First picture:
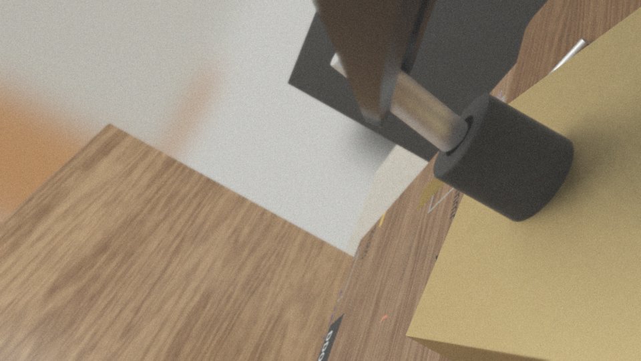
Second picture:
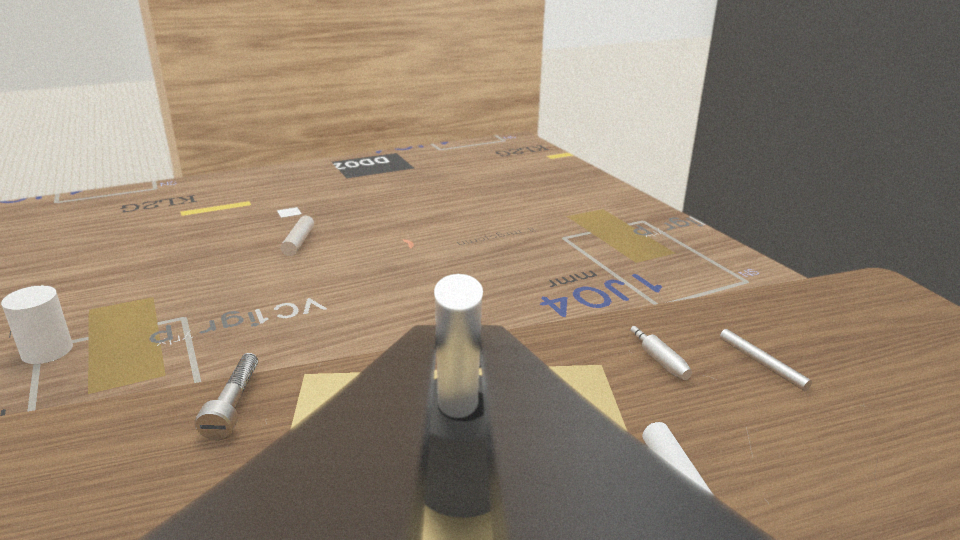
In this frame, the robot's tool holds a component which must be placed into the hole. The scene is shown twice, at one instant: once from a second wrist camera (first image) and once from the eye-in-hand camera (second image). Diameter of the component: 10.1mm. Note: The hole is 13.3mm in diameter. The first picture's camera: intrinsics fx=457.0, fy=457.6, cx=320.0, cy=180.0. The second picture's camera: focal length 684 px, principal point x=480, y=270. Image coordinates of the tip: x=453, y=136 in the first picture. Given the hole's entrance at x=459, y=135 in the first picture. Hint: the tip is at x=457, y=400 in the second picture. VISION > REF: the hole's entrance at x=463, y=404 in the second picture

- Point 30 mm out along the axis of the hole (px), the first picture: x=366, y=83
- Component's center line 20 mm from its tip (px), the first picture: x=400, y=94
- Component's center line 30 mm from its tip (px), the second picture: x=458, y=321
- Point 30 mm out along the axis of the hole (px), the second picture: x=463, y=303
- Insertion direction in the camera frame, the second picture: [-0.02, 0.88, 0.47]
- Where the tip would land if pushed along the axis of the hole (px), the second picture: x=457, y=405
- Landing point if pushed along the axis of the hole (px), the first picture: x=458, y=139

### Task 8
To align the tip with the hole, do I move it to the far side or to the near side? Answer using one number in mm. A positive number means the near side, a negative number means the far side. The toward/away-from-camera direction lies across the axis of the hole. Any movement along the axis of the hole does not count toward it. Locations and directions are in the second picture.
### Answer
-0.5

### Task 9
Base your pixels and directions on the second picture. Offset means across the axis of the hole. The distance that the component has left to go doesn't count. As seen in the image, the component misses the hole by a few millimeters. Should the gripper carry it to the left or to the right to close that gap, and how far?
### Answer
To the right, 1.4 mm

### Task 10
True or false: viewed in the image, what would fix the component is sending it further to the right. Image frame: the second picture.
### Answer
True

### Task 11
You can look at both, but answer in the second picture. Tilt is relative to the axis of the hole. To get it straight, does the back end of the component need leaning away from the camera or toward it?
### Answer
Away from the camera

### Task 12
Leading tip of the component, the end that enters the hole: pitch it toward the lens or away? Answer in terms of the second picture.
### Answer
Toward the lens

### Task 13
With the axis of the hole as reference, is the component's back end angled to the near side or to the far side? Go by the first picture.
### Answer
Near side
